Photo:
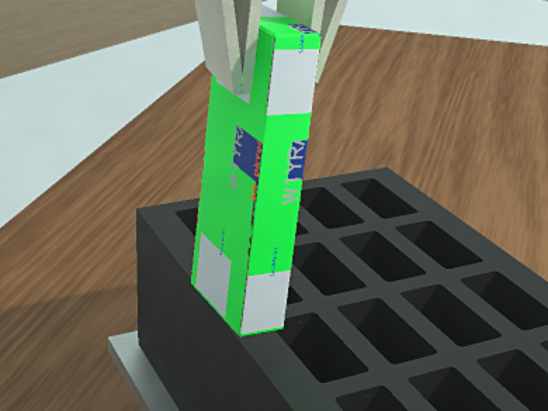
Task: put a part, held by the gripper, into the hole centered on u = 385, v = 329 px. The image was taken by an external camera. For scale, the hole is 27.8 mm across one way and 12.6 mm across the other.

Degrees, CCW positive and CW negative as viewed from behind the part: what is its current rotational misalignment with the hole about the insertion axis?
3.5°
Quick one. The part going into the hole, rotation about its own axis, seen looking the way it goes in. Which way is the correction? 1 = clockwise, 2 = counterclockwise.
1
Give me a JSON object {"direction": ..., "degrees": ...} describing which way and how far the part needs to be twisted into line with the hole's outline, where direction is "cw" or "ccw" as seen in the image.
{"direction": "cw", "degrees": 3.5}
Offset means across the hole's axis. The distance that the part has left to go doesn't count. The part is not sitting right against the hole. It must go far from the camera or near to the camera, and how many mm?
Far from the camera, by 7.0 mm.
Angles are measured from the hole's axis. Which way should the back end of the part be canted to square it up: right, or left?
It should be canted left.
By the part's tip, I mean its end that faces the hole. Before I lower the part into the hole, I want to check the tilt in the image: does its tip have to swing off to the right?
Yes
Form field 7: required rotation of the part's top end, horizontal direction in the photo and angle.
Left, 4.9°
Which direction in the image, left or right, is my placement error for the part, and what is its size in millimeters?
Left, 35.4 mm
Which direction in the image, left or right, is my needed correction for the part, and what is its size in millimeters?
Right, 35.4 mm
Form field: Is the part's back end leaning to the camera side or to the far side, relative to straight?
The back end leans 2.5° to the far side.
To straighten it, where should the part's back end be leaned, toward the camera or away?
It should be leaned toward the camera.
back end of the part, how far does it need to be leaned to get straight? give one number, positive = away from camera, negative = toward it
-2.5°
